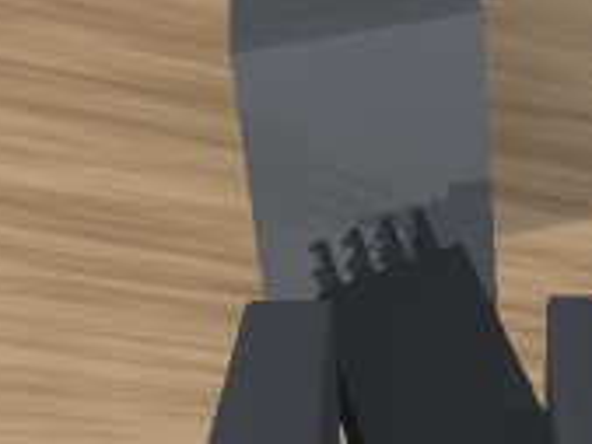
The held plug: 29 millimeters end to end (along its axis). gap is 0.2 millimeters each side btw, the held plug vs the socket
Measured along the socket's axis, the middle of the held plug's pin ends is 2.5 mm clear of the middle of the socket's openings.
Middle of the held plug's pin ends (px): [370, 241]
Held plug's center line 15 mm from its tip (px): [419, 368]
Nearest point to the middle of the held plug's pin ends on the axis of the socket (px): [370, 272]
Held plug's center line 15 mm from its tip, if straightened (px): [390, 380]
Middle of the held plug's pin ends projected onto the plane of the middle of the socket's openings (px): [367, 221]

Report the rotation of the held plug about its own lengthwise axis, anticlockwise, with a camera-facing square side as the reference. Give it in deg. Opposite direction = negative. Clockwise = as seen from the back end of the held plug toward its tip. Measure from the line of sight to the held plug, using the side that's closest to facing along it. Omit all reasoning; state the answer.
-14

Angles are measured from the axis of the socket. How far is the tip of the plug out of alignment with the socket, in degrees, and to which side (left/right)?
11 degrees, left

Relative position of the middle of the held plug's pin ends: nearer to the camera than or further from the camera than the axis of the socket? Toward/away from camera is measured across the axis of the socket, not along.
Nearer

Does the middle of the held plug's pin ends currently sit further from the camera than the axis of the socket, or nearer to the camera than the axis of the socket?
Nearer
